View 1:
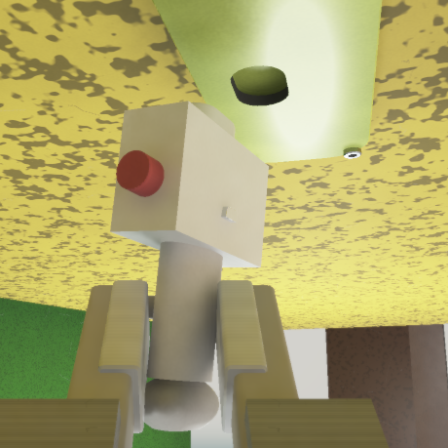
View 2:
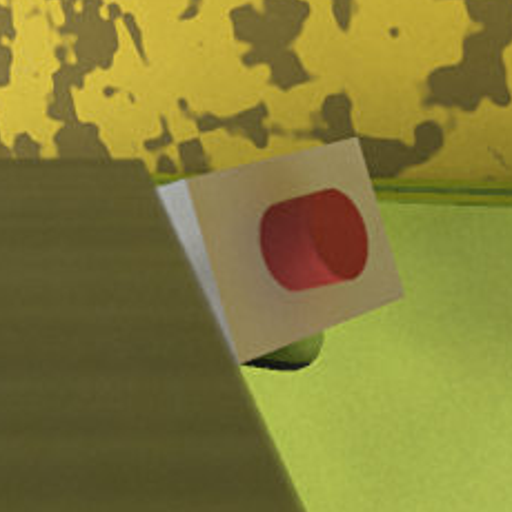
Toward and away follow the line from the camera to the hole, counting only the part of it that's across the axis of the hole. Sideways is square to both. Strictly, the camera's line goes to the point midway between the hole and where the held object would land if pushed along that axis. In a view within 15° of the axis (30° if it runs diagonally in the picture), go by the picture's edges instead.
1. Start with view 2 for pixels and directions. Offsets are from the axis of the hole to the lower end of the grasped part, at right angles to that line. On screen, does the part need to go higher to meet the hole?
No
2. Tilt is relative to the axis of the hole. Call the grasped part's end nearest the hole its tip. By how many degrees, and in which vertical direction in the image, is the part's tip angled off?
5° down
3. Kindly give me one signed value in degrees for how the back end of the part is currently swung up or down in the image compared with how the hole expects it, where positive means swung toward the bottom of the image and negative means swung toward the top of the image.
-5°
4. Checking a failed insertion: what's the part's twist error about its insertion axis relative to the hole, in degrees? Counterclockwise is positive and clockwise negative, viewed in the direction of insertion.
15°
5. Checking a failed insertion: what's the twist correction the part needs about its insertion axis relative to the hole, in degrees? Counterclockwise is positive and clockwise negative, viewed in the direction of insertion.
-15°
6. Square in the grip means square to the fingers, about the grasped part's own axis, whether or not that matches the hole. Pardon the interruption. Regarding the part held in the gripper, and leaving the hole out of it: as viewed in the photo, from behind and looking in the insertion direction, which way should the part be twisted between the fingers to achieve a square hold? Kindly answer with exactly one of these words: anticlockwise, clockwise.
clockwise
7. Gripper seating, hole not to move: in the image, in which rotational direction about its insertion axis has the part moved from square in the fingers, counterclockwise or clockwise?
Counterclockwise
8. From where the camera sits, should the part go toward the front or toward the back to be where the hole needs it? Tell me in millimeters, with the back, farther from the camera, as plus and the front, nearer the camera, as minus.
+14.1 mm
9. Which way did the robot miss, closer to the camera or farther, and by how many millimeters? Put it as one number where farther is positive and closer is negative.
-14.1 mm
